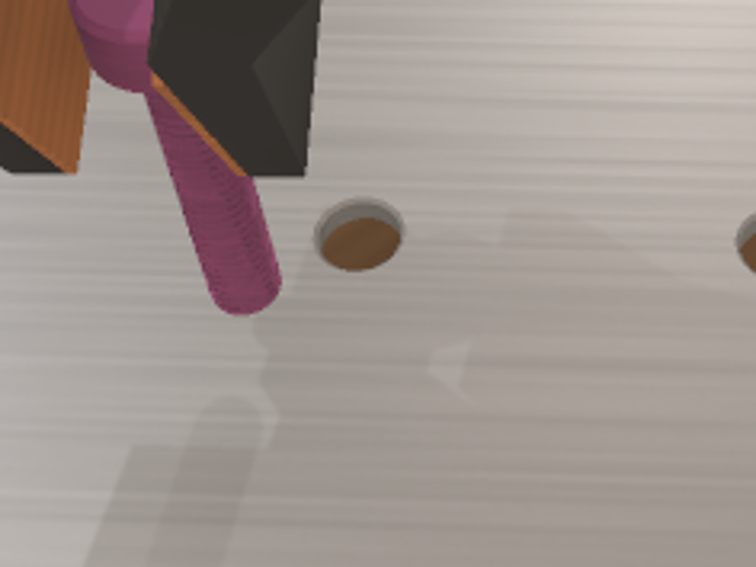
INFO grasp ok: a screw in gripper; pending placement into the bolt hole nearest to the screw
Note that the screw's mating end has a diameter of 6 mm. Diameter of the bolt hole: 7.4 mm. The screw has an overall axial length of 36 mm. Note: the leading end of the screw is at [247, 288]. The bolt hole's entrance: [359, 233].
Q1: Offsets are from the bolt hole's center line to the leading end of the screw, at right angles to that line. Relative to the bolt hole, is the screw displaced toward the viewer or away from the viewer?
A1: Toward the viewer

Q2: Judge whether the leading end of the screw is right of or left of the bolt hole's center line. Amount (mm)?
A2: 10 mm left

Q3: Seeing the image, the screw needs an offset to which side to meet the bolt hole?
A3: The right

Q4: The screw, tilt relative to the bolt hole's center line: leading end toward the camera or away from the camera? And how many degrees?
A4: 2 degrees toward

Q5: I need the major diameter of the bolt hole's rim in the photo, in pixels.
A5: 84

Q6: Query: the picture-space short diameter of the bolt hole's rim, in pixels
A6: 66

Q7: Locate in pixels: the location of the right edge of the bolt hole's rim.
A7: [399, 223]

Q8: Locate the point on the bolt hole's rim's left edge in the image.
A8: [318, 244]

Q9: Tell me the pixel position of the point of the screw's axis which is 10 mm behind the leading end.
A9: [223, 213]

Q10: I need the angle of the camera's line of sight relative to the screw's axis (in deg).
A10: 38

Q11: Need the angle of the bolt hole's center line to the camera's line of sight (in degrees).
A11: 37

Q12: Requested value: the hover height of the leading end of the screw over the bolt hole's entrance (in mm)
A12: 6

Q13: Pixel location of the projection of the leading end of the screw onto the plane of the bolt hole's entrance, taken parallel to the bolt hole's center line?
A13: [258, 327]

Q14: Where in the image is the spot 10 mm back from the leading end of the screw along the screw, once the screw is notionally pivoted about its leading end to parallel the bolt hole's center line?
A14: [226, 216]
